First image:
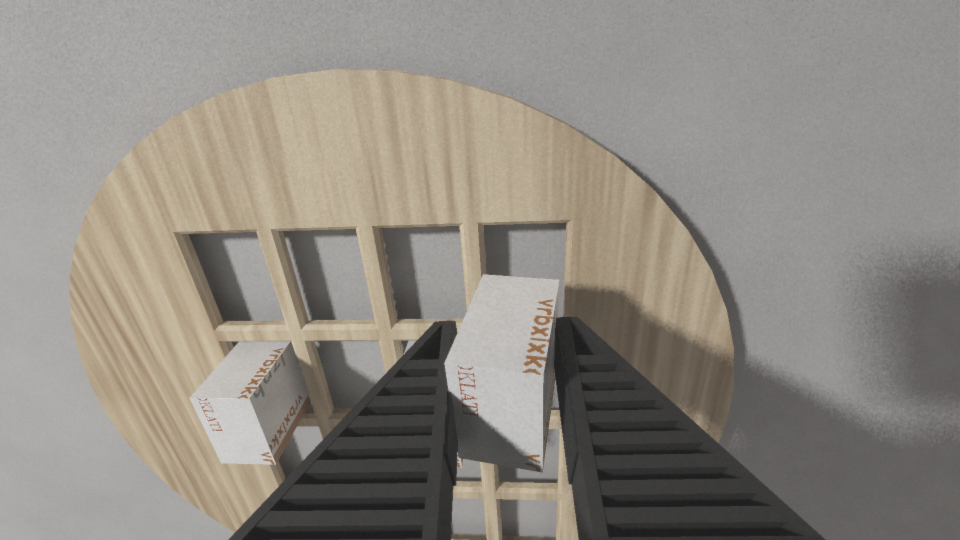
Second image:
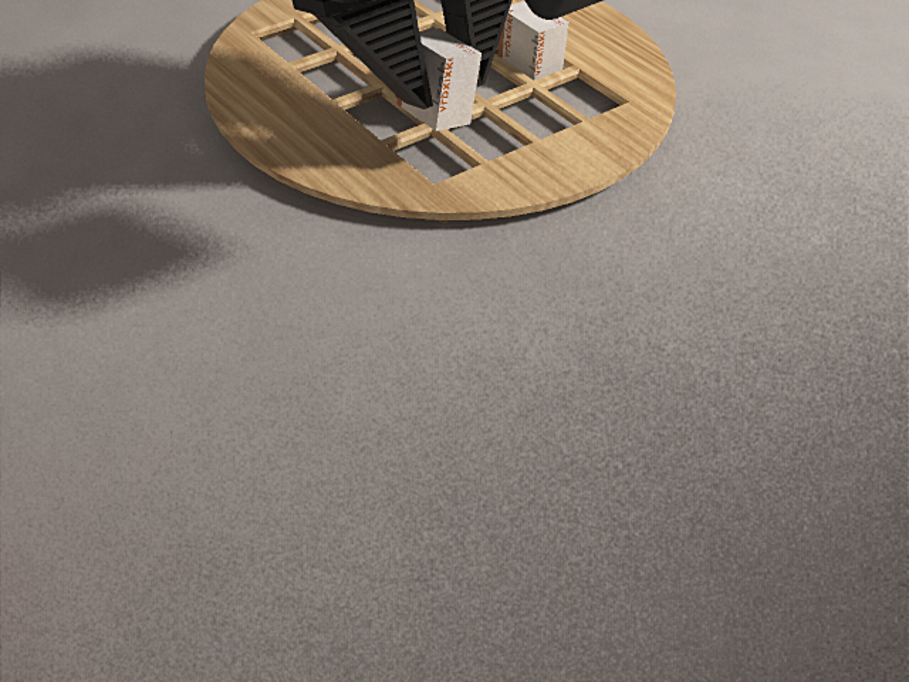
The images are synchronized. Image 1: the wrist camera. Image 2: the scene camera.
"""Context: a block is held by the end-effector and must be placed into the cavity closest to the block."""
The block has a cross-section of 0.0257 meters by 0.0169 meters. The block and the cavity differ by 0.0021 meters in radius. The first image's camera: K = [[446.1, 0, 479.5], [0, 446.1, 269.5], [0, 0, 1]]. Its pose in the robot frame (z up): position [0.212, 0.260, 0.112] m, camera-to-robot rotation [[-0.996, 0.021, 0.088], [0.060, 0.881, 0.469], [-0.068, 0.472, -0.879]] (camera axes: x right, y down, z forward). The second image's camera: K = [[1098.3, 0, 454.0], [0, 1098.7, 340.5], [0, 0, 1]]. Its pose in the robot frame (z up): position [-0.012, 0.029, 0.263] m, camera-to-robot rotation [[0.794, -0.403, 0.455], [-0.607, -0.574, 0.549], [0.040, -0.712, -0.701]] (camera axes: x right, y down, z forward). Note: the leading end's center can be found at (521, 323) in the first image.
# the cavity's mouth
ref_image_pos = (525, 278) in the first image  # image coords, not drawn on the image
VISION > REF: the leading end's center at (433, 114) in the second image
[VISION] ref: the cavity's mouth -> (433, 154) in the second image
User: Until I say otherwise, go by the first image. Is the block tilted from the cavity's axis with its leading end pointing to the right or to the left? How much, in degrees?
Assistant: Right, 10°
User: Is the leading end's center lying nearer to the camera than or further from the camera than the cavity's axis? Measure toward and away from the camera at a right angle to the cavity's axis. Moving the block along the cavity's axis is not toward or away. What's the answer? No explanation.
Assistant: Further
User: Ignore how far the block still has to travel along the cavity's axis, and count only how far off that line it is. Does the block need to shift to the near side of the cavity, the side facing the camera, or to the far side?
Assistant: near
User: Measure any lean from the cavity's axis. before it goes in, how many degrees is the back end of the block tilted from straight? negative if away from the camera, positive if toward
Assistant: -3°
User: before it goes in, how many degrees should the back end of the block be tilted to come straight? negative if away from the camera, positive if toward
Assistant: +3°
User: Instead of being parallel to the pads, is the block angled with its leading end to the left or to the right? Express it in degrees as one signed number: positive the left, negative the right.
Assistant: -12
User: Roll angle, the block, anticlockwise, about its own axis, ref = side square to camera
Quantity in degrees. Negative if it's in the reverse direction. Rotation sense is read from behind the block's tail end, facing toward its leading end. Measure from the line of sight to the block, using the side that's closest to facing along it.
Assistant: 12
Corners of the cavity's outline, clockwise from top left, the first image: (482, 226), (567, 224), (564, 324), (488, 325)
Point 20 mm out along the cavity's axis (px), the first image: (527, 321)
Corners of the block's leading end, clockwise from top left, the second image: (396, 104), (430, 97), (470, 124), (435, 131)
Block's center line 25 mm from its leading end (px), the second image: (441, 52)
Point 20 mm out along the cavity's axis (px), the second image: (434, 111)
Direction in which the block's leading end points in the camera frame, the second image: [-0.14, 0.81, 0.58]
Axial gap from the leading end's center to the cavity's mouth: 17.0 mm
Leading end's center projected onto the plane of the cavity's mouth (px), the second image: (432, 150)
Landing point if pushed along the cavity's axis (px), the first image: (520, 286)
